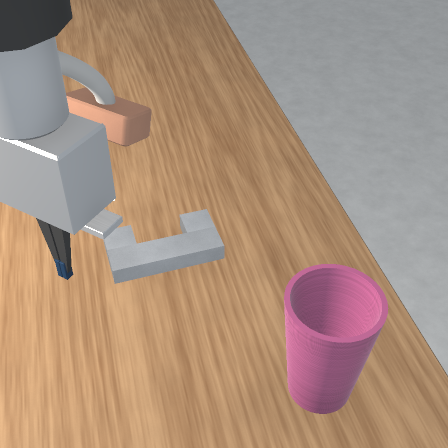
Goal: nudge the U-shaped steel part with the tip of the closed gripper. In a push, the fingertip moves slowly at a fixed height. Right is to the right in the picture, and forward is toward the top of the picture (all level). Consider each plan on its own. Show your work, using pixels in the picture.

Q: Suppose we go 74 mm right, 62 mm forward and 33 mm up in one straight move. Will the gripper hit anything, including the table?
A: Path of the gripper's tip: (66, 275) to (161, 194)
Height above the table: 8 mm to 41 mm
Nothing is in the way.
Answer: No

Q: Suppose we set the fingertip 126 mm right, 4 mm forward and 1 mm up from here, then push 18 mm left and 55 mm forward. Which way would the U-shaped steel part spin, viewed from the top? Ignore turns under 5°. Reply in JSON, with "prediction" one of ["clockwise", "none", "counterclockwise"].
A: Center of mass: (163, 247)
Path: (223, 271) to (202, 225)
Looking along the push, its line passes 38 mm right of the center of mass.
Pushing on the right turns it counterclockwise.
Answer: {"prediction": "counterclockwise"}
